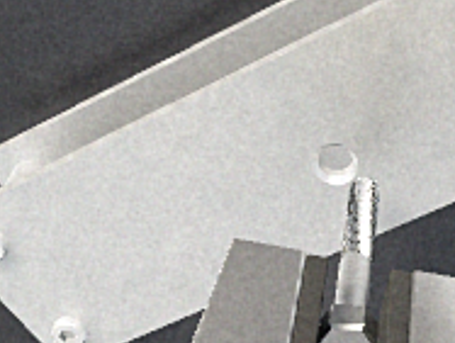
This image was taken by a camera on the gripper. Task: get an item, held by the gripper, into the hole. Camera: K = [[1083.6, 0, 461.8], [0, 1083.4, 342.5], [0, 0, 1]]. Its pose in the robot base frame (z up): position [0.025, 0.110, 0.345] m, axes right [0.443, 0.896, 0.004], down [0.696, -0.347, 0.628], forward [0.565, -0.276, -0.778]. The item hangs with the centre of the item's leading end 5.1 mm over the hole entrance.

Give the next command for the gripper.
Tilt the item's rear end 3° closer to the camera, pivoting on its leading end. Move the item 4 mm left. Then guide it straight in.
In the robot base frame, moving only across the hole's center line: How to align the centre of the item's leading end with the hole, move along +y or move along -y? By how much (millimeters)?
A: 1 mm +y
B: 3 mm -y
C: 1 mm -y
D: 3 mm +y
B
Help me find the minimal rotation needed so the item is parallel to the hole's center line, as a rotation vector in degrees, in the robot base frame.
[-2, -3, 0]
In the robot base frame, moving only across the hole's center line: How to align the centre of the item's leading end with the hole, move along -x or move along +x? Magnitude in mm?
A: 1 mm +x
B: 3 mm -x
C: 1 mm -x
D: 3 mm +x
B
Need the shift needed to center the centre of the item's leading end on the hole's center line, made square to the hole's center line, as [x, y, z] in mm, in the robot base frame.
[-2.7, -3.5, 0.0]
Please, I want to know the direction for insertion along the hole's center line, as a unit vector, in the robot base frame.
[0.00, 0.00, -1.00]
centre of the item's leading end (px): (365, 189)
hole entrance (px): (334, 164)
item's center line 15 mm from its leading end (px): (356, 260)
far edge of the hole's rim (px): (332, 179)
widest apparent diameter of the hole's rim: 36 px
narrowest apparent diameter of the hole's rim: 31 px
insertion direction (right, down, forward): [0.00, -0.63, 0.78]
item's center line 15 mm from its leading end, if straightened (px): (356, 254)
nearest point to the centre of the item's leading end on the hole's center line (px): (331, 183)
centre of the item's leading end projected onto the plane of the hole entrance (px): (367, 170)
